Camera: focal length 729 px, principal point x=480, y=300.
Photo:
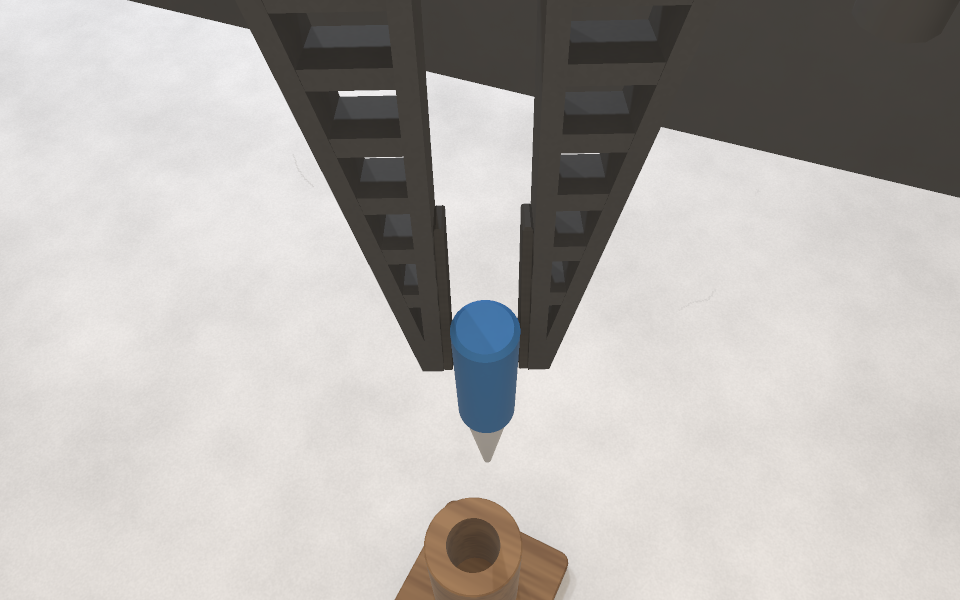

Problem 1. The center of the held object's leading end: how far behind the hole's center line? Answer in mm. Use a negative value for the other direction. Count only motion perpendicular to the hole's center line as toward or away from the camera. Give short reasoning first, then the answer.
Lower end at x=487, y=458, hole at x=473, y=544
Gap along the axis ≈ 15.2 mm
Pushed straight in, it lands at x=487, y=482
Its miss has a component of 62.4 px away from the viewer
Scale that way ≈ 3.87 px/mm
Offset = 62.4 / 3.87 = 16.1 mm
Answer: 16.1

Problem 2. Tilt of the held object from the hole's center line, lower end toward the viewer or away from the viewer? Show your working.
If it were straight, the held object would be seen about 23° from end-on
It's seen about 17° from end-on
Its upper end leans 23 - 17 = 6° toward the viewer, so its lower end points away from the viewer
Answer: Away

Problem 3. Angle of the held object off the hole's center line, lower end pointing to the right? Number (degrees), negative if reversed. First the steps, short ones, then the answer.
Lower end at x=487, y=458
50 mm back along its center line: x=486, y=378
If it were straight, that would be at x=486, y=352
The difference has a component of 1.9 px to the left
At about 5.37 px/mm, that's 1.9 / 5.37 = 0.4 mm
Its upper end leans asin(0.4 / 50) = 0° that way
Answer: 0
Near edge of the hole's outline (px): x=473, y=572
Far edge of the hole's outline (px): x=472, y=518
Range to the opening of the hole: 19.1 cm
